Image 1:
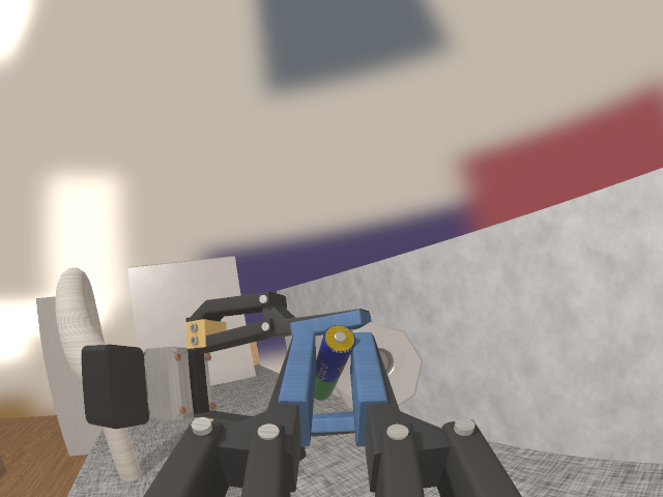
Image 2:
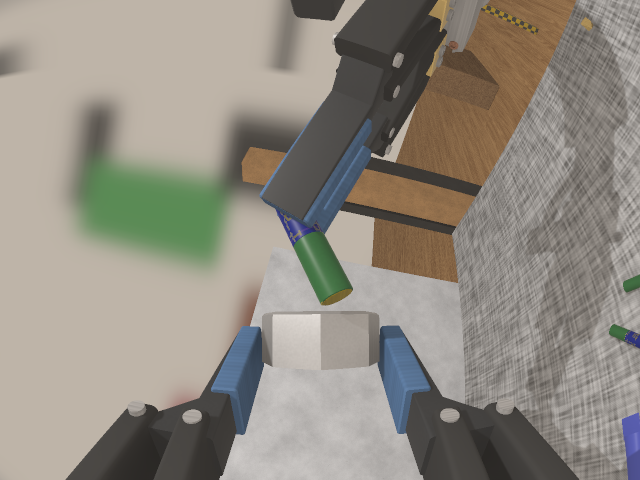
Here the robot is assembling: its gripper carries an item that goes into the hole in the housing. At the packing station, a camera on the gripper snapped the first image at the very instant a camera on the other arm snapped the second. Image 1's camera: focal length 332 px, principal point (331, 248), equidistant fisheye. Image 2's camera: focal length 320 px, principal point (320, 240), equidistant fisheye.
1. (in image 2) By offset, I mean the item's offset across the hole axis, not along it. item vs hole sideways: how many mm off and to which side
7.9 mm, right
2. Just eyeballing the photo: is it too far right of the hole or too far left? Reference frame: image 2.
It's too far right.
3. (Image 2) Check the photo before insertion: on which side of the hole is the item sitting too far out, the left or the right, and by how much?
The right, 7.9 mm
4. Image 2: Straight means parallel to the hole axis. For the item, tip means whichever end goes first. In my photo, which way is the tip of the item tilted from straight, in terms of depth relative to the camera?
Toward the camera
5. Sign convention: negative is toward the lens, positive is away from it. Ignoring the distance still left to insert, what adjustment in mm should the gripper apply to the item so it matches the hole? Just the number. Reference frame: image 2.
27.8
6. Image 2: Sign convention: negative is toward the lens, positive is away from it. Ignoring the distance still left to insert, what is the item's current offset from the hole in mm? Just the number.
-27.8
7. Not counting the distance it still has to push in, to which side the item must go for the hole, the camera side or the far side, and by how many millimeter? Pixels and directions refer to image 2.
To the far side, 27.8 mm.
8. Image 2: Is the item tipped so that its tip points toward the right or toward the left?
Its tip points toward the right.
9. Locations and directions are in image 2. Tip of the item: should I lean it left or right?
Left.
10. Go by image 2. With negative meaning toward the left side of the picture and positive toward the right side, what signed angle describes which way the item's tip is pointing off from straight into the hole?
+25°
